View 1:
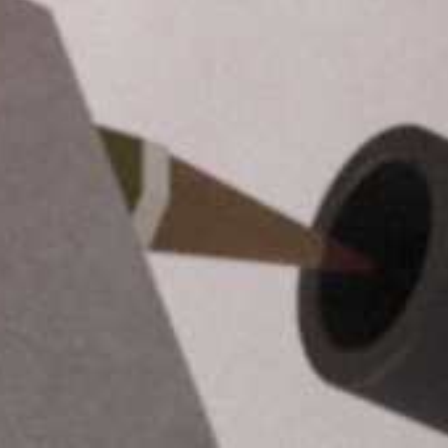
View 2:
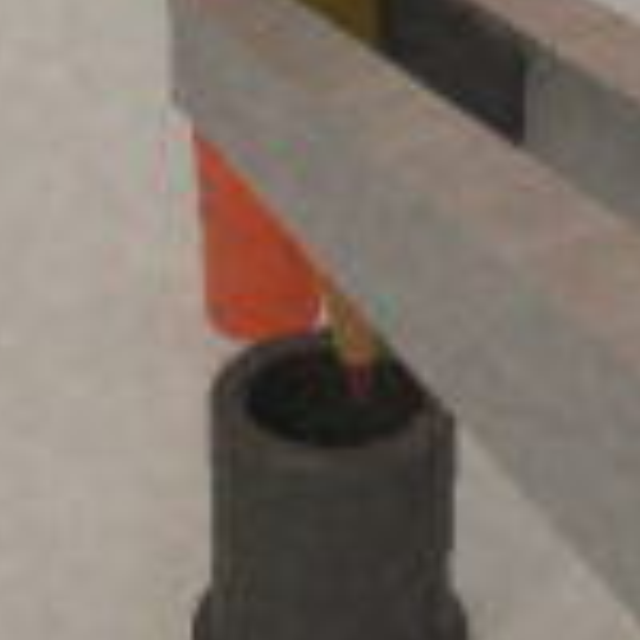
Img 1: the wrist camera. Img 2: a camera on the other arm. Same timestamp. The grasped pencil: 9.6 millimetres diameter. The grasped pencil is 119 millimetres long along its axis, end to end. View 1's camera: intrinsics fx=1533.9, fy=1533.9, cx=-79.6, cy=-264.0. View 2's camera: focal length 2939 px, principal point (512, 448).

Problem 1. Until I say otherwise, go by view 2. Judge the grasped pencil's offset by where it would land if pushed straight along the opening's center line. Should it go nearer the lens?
No
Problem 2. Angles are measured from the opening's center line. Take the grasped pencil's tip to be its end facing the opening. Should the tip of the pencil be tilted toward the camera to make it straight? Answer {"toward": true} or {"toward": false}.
{"toward": true}
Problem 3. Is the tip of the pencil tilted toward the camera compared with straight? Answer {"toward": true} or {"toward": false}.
{"toward": false}
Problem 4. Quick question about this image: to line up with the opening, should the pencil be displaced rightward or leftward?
It should be displaced leftward.
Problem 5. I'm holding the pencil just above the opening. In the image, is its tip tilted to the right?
Yes
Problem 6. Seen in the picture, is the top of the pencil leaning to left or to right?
left
